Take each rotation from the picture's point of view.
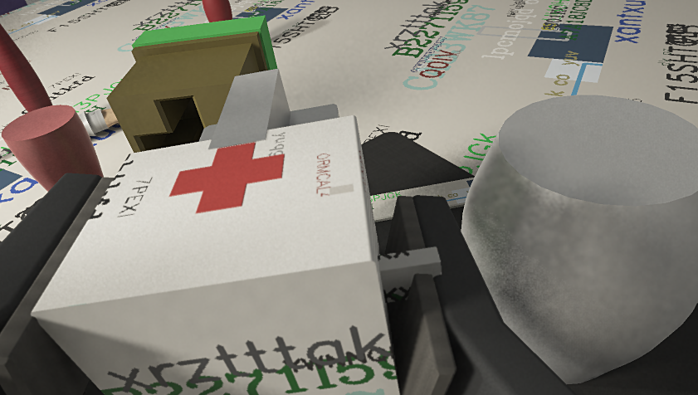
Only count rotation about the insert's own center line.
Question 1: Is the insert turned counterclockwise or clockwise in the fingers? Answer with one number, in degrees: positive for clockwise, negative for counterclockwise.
-16
